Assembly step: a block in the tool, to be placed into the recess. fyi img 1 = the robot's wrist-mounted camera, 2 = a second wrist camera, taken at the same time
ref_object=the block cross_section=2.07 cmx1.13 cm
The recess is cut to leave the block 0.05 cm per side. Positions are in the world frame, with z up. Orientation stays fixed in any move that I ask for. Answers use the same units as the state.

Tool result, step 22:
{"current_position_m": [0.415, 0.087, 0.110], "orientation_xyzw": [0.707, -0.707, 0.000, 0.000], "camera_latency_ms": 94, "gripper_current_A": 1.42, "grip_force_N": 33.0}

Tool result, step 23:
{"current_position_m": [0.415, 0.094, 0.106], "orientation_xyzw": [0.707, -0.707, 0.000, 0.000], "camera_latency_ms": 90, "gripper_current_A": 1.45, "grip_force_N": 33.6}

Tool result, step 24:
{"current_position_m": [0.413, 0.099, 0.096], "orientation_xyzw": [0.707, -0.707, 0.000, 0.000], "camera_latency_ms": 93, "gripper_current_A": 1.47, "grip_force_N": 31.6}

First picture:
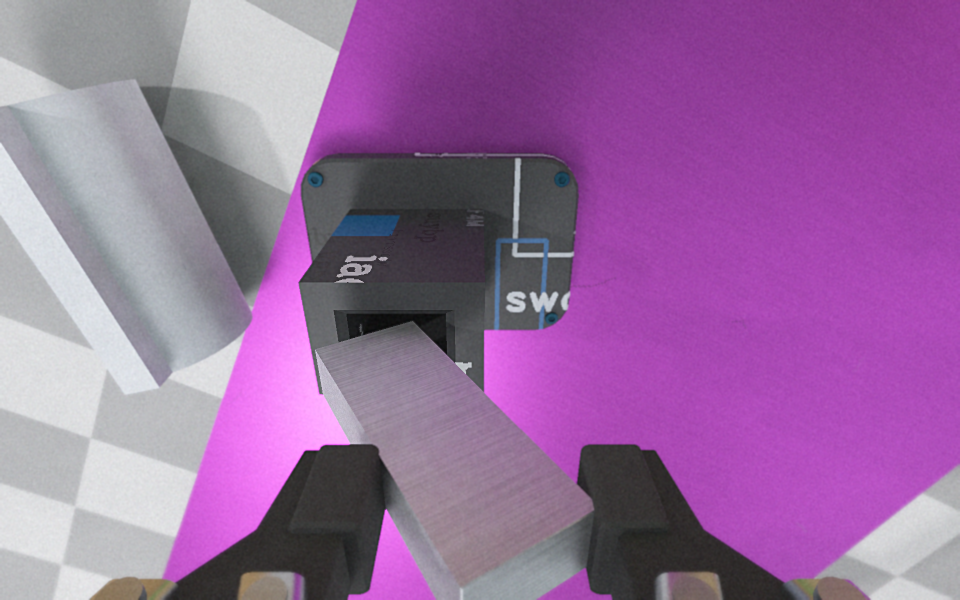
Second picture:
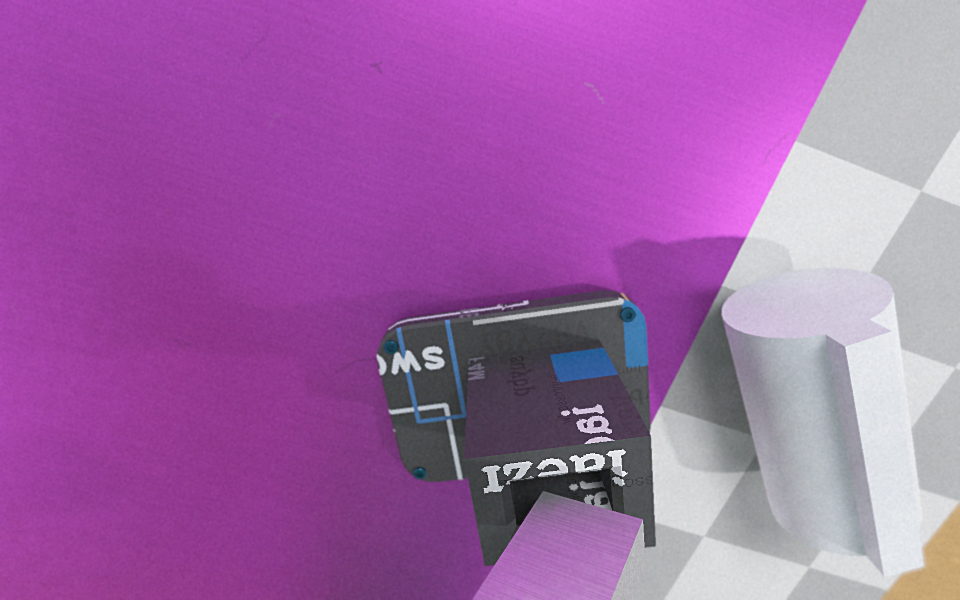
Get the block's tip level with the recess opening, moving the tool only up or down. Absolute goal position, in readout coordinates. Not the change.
[0.413, 0.099, 0.089]

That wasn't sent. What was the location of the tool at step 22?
[0.415, 0.087, 0.110]

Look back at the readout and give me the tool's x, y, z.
[0.413, 0.099, 0.096]
